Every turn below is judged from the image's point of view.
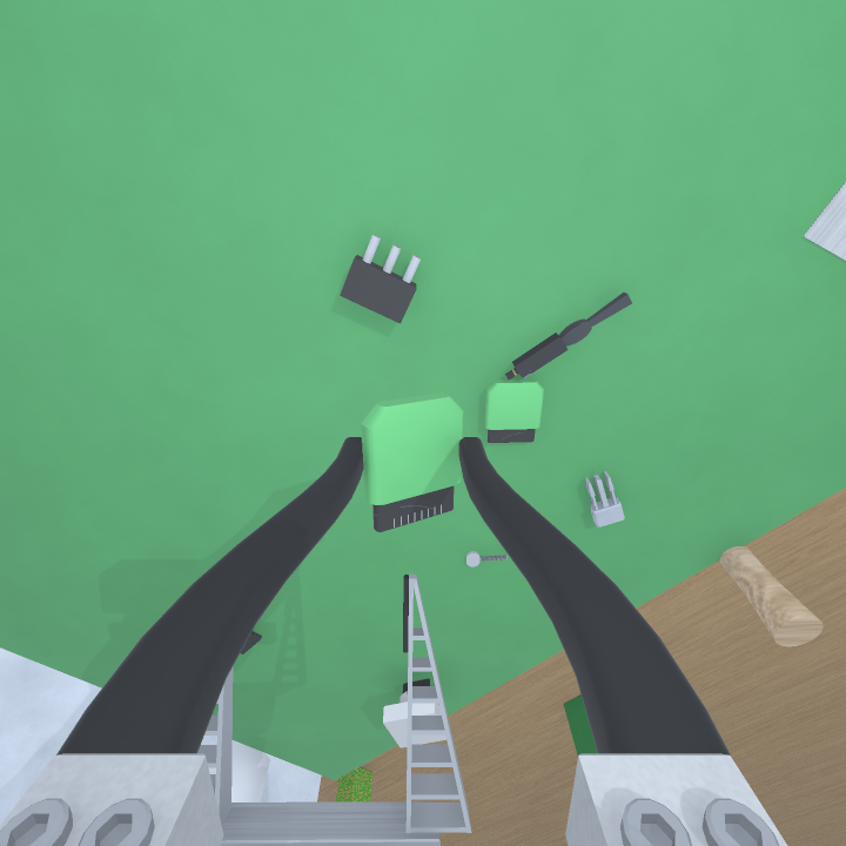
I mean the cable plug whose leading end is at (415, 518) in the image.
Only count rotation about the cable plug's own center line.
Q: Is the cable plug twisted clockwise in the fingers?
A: No
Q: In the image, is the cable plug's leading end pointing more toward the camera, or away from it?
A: Away
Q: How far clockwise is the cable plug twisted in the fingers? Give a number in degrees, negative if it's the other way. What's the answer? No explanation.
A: -30
